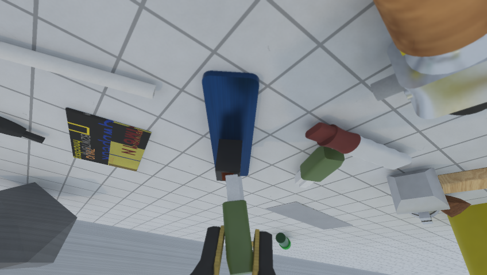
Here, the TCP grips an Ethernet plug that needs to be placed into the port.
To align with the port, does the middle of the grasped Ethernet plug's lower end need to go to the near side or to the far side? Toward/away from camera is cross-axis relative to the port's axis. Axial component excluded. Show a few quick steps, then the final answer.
Leading end at [231, 178], port at [227, 176]
Gap along the axis ≈ 2.8 mm
Pushed straight in, it lands at [231, 174]
Its miss has a component of 3.0 px to the near side
Scale that way ≈ 0.69 px/mm
Offset = 3.0 / 0.69 = 4.3 mm
Final answer: far side
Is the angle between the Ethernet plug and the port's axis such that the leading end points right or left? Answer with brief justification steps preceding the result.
Leading end at [231, 178]
30 mm back along its center line: [237, 234]
If it were straight, that would be at [226, 235]
The difference has a component of 10.4 px right
At about 2.01 px/mm, that's 10.4 / 2.01 = 5.2 mm
Its rear end leans asin(5.2 / 30) = 10° that way, so its leading end points left
Final answer: left
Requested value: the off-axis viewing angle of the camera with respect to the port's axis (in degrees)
67 deg
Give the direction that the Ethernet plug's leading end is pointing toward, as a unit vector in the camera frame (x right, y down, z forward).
[-0.12, -0.84, 0.53]
